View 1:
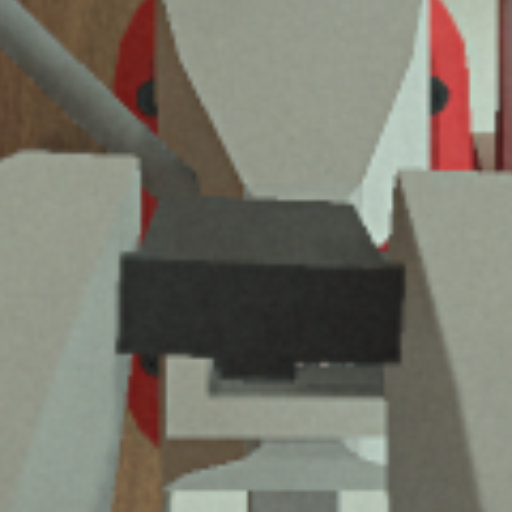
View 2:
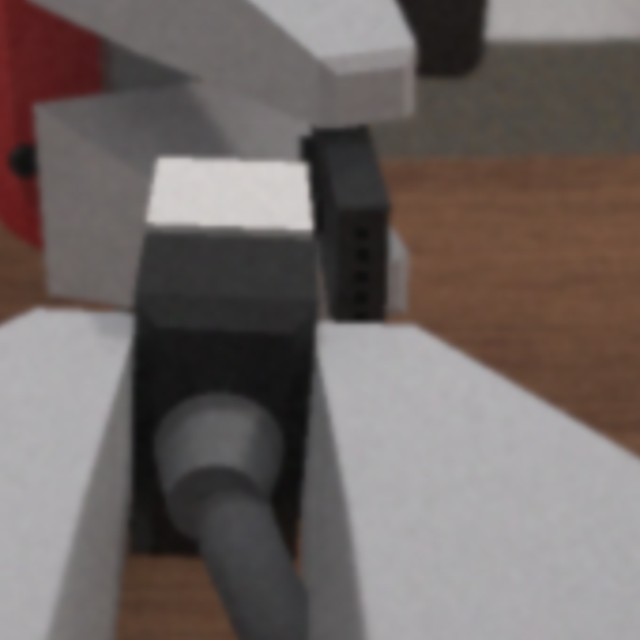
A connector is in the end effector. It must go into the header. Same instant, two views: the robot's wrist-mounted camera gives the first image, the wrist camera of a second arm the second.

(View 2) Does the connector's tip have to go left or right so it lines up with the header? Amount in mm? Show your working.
Tip at (361, 276), header at (227, 278)
Gap along the axis ≈ 7.7 mm
Pushed straight in, it lands at (368, 319)
Its miss has a component of 138.7 px right
Scale that way ≈ 12.9 px/mm
Offset = 138.7 / 12.9 = 10.8 mm
So: 10.8 mm left

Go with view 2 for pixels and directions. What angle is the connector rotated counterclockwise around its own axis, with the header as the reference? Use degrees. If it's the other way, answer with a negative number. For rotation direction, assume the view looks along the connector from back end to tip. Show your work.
Across its tip, its midline runs from (334, 277) to (388, 276)
Matched to the header, that would run from (334, 275) to (388, 277)
So it's rolled about 3° clockwise
So: -3

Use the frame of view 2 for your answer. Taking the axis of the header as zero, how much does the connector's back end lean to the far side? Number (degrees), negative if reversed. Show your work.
Tip at (361, 276)
20 mm back along its center line: (341, 182)
If it were straight, that would be at (346, 186)
The difference has a component of 4.8 px to the near side
At about 9.62 px/mm, that's 4.8 / 9.62 = 0.5 mm
Its back end leans asin(0.5 / 20) = 1° that way, so its tip points to the far side
So: -1

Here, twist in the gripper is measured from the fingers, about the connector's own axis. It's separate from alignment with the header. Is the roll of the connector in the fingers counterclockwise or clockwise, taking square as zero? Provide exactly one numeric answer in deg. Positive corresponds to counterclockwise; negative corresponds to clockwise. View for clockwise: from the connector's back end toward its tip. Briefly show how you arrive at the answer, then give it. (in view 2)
Across its tip, its midline runs from (334, 277) to (388, 276)
Square in the fingers, that would run from (334, 277) to (388, 276)
So it's rolled about 0°
So: 0

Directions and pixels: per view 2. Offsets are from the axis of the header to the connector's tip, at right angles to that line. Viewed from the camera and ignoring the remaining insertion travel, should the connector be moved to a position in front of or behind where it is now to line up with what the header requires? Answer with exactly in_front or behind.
in_front

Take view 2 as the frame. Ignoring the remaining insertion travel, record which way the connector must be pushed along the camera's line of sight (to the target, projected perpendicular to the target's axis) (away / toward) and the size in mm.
Toward, 4.3 mm
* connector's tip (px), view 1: (255, 230)
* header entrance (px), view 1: (297, 366)
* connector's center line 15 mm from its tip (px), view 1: (258, 268)
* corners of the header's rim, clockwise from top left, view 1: (205, 333), (388, 332), (388, 398), (206, 399)
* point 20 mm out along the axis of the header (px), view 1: (302, 434)
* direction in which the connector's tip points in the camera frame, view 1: [0.04, -0.03, 1.00]
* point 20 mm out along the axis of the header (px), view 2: (231, 182)
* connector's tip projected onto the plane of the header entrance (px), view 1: (256, 217)

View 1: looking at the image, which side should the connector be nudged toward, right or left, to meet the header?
right
